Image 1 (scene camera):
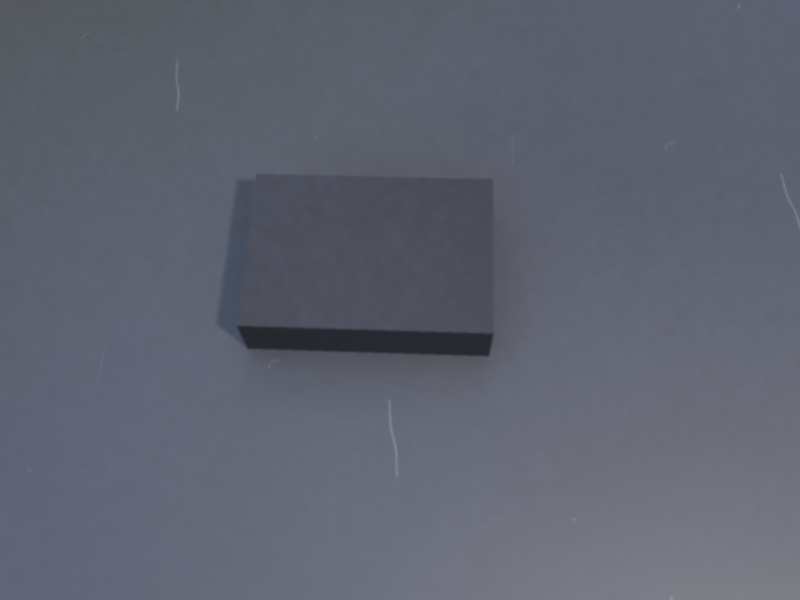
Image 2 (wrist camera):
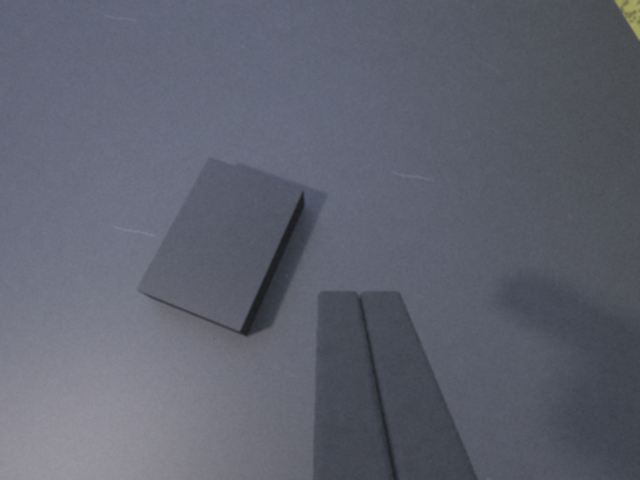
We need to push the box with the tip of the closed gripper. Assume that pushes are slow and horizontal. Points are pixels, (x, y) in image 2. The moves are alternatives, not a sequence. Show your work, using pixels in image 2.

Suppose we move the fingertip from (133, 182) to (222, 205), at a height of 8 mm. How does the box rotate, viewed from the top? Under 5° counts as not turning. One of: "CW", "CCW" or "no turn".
Center of mass: (227, 243)
Looking along the push, its line passes 25 mm left of the center of mass.
Pushing on the left turns it clockwise.
Answer: CW

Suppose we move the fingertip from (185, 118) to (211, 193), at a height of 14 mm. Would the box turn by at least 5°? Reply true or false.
Center of mass: (227, 243)
Looking along the push, its line passes 1 mm left of the center of mass.
The fingertip meets that side 47° from head-on, so it slides along it, and the force ends up left of the center of mass.
That turns it clockwise.
Answer: true

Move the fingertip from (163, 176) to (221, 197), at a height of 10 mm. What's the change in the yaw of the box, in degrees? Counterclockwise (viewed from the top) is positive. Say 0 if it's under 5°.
Center of mass: (227, 243)
Looking along the push, its line passes 28 mm left of the center of mass.
Pushing on the left turns it clockwise.
Answer: -20

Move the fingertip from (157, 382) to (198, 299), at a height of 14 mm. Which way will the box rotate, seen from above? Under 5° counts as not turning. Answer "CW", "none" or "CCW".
Center of mass: (227, 243)
The line of the push goes through the center of mass.
That leaves almost no lever to turn it.
Answer: none

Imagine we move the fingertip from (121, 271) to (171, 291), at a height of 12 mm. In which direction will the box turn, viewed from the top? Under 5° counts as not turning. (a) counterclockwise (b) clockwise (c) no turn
Center of mass: (227, 243)
Looking along the push, its line passes 39 mm right of the center of mass.
Pushing on the right turns it counterclockwise.
Answer: a

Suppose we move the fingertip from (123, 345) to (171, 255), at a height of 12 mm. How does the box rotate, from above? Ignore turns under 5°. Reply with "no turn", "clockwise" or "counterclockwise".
Center of mass: (227, 243)
Looking along the push, its line passes 29 mm left of the center of mass.
Pushing on the left turns it clockwise.
Answer: clockwise
